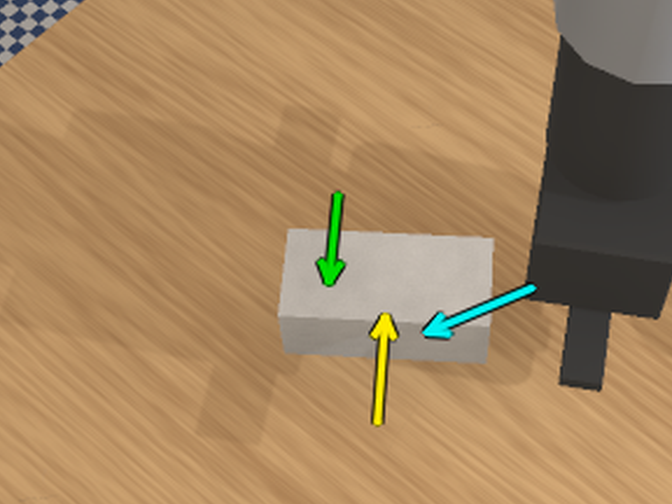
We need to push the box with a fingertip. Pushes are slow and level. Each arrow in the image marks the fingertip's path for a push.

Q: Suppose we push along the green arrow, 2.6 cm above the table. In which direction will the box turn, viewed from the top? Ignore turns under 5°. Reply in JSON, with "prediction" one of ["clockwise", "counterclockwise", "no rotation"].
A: {"prediction": "counterclockwise"}

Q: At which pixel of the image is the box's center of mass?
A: [387, 296]

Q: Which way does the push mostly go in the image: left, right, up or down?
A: down

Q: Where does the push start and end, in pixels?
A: From [338, 195] to [329, 281]
